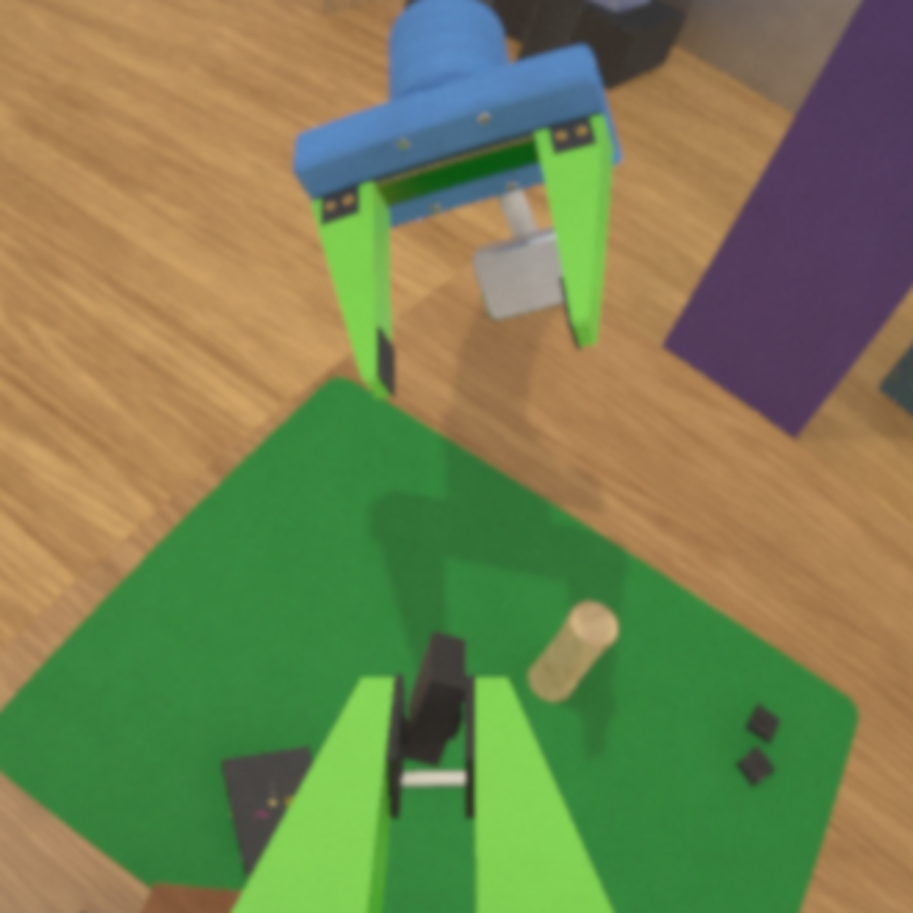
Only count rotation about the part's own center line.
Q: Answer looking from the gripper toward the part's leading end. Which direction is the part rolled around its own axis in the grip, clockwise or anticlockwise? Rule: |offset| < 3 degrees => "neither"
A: clockwise
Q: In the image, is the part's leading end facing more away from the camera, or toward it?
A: away
